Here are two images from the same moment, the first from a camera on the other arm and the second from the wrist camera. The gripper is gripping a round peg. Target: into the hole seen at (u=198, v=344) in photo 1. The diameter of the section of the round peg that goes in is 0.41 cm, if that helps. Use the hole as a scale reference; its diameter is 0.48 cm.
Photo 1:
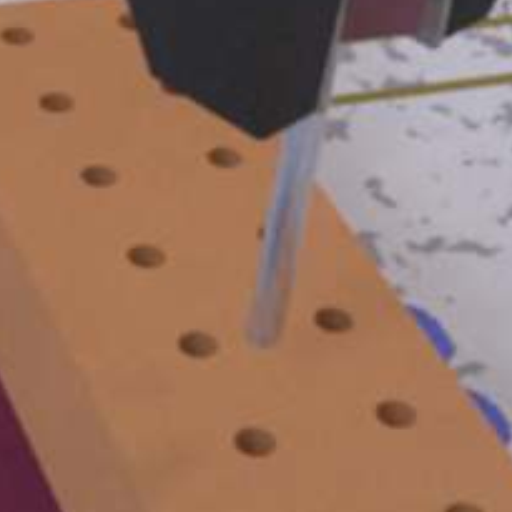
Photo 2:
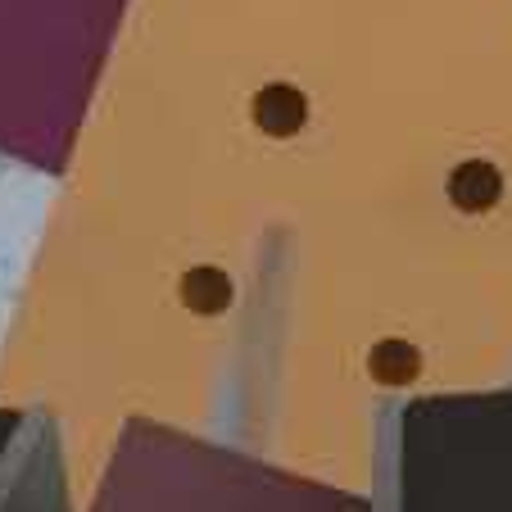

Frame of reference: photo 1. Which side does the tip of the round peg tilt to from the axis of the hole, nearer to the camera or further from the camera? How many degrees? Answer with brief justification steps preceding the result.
If it were straight, the round peg would be seen about 51° from end-on
It's seen about 50° from end-on
Its rear end leans 51 - 50 = 1° nearer to the camera, so its tip points further from the camera
Answer: 1° further

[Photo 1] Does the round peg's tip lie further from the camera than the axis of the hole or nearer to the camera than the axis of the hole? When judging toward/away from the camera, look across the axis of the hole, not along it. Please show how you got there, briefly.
Photo 1: tip at x=263, y=336, hole at x=198, y=344
Photo 2: tip at x=278, y=245, hole at x=279, y=110
Let g be the gap along the axis, d the offset away from photo 1's camera, and s the offset to the right in photo 1
s ≈ 7.2 mm
In photo 1 it looks 1.8 mm out along the axis: 0.77 g + 0.64 d - 0.01 s = 1.8
In photo 2 it looks 10.1 mm out along the axis: 0.25 g - 0.84 d + 0.48 s = 10.1
Solving: g = 7.2 mm, d = -5.8 mm
Answer: nearer

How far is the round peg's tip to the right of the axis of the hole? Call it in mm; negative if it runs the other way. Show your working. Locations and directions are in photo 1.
Tip at x=263, y=336, hole at x=198, y=344
Gap along the axis ≈ 7.1 mm
Pushed straight in, it lands at x=256, y=384
Its miss has a component of 62.9 px to the right
Scale that way ≈ 8.78 px/mm
Offset = 62.9 / 8.78 = 7.2 mm
Answer: 7.2
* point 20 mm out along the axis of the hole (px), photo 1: x=214, y=203
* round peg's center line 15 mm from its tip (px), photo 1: x=284, y=230
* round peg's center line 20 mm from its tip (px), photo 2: x=255, y=358
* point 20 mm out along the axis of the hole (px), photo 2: x=255, y=180
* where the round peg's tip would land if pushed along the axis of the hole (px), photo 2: x=285, y=217
